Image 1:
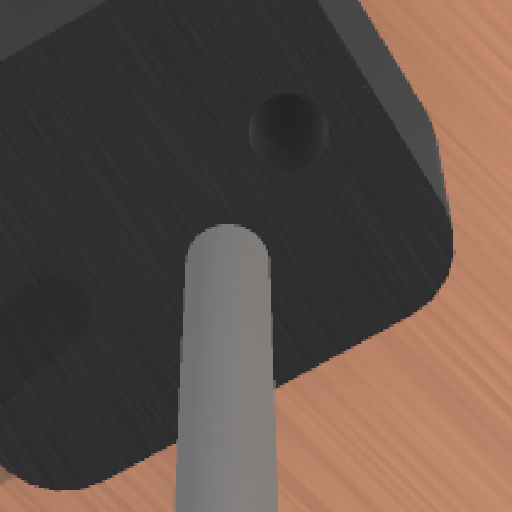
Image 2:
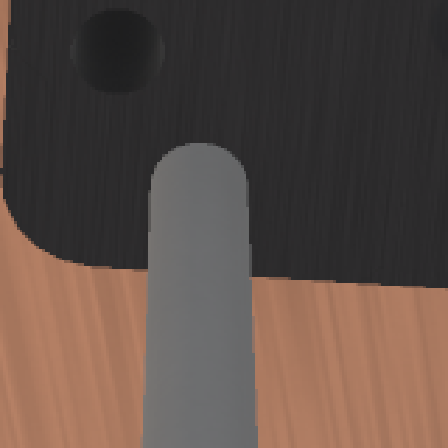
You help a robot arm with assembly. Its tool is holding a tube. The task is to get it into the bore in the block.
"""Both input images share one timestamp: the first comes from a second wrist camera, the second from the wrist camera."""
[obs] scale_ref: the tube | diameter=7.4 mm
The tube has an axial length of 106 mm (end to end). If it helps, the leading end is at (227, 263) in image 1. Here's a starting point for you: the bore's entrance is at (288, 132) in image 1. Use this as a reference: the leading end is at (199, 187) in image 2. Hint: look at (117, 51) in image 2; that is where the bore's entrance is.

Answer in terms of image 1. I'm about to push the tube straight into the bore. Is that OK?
Not yet. Move the tube 5 mm to the right and 4 mm nearer to the camera. Then slide it straight in.
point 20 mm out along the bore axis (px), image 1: (288, 205)
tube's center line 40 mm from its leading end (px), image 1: (226, 475)
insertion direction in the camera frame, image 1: [0.04, -0.22, 0.98]
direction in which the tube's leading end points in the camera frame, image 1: [0.02, -0.22, 0.98]
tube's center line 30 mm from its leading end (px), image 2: (199, 386)
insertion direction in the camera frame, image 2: [0.00, -0.33, 0.94]
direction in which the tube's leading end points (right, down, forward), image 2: [0.02, -0.32, 0.95]
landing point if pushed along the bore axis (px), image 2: (194, 53)
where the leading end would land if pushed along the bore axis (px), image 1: (233, 166)
